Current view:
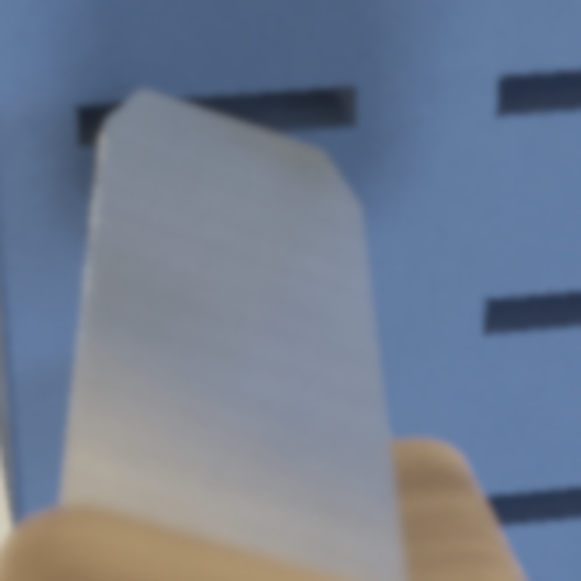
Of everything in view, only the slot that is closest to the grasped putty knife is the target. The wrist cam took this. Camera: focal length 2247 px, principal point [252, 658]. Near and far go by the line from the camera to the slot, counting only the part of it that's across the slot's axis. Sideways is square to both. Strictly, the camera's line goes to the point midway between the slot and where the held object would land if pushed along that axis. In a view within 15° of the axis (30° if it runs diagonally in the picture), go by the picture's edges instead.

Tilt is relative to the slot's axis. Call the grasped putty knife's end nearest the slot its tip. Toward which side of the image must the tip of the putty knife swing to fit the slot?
Left

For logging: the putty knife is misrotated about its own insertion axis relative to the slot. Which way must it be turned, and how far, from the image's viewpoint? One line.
counterclockwise 20.3 degrees

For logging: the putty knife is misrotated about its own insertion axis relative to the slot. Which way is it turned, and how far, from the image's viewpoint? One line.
clockwise 20.3 degrees

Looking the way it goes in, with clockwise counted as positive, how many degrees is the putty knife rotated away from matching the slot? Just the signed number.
+20.3

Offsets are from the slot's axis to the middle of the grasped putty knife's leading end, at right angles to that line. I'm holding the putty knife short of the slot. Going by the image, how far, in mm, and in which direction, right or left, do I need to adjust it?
1 mm, left

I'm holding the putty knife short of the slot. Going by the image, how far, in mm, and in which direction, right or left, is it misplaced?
1 mm, right

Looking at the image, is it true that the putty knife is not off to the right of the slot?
No
